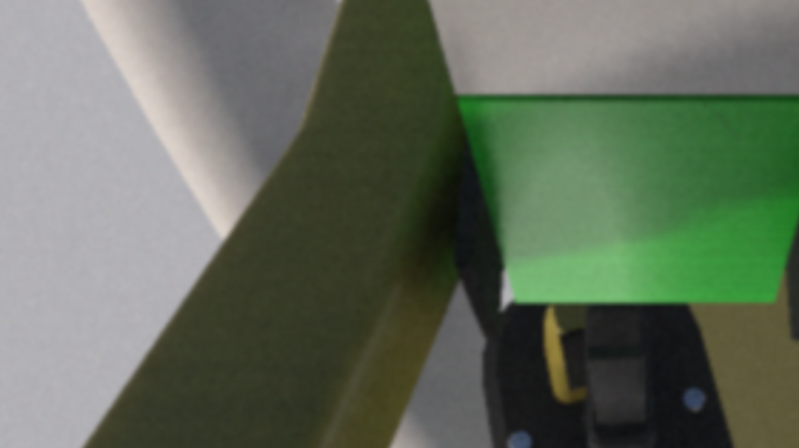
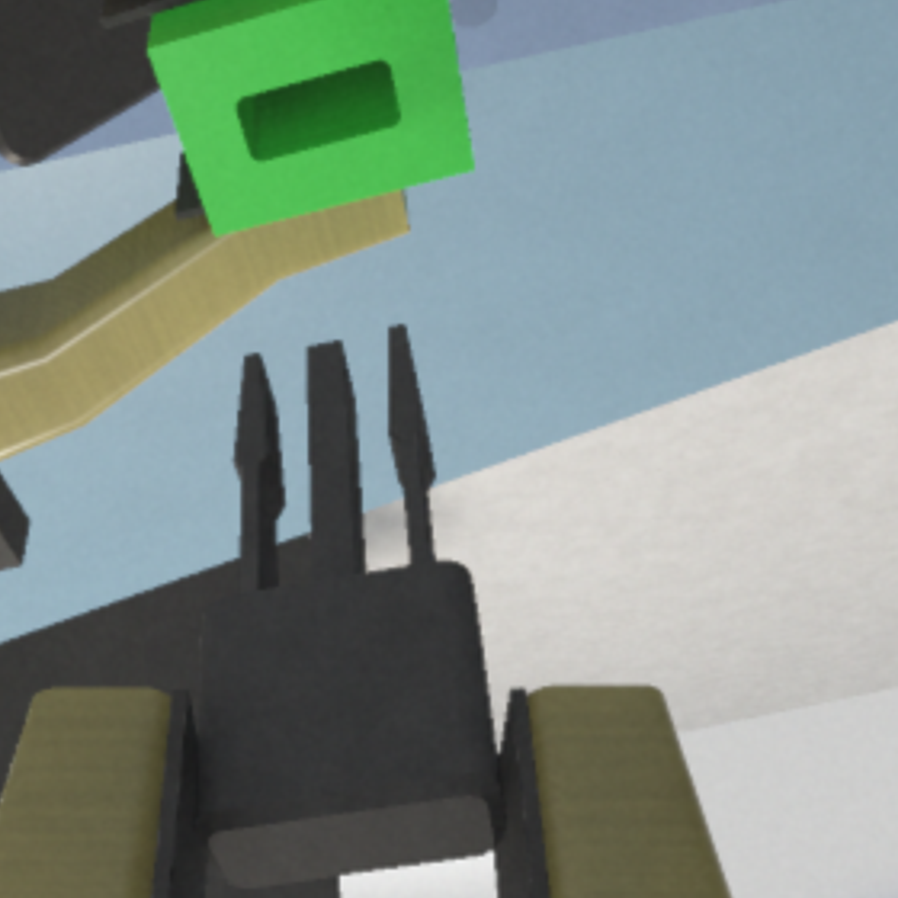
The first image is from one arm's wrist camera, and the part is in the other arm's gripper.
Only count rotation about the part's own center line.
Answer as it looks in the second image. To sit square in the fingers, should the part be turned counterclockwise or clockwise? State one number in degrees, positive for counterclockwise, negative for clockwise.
-11
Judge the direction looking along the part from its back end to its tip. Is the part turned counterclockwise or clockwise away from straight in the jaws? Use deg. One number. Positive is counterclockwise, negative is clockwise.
11
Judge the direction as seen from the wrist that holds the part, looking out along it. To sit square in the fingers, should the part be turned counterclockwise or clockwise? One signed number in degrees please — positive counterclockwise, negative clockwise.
-11
